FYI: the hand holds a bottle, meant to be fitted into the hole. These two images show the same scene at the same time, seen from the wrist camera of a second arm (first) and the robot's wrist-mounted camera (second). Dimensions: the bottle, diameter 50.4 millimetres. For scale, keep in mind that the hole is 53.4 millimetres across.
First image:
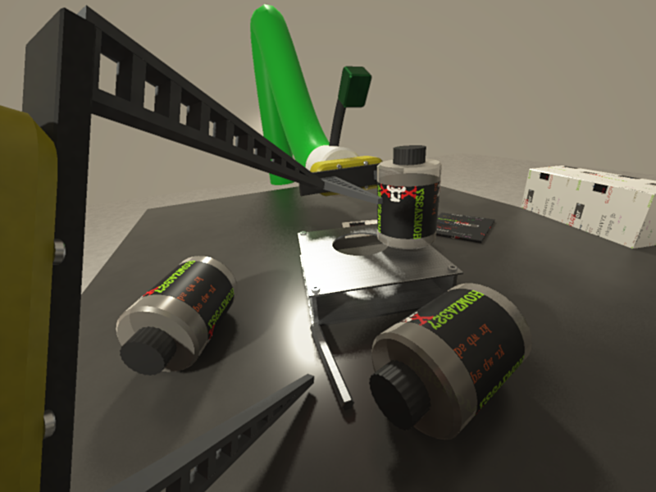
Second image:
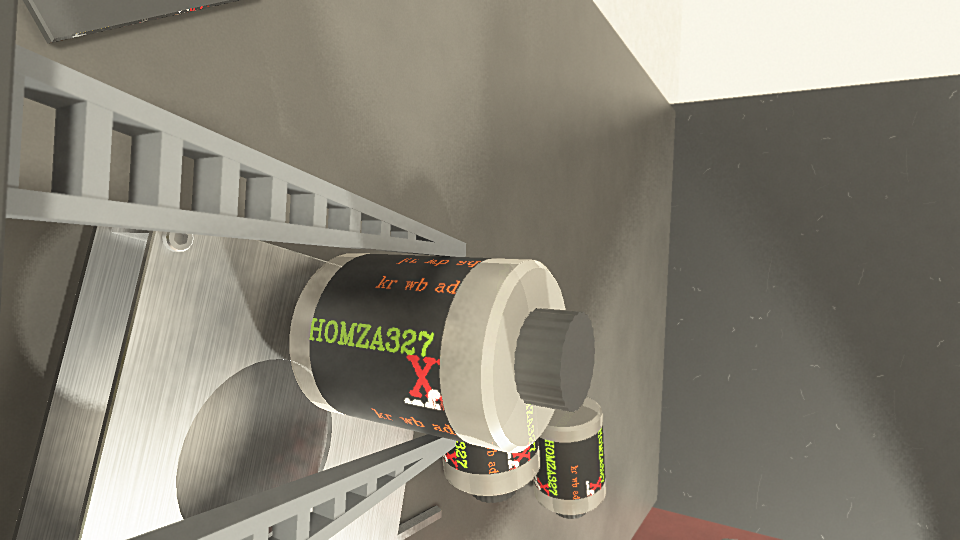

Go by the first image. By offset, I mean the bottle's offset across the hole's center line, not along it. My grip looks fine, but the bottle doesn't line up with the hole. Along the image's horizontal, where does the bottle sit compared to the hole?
To the right of it.

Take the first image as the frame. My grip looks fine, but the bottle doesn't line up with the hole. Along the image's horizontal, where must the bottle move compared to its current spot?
To the left of it.

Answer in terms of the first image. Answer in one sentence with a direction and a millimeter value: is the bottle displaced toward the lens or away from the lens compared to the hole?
It is displaced 4 mm toward the lens.
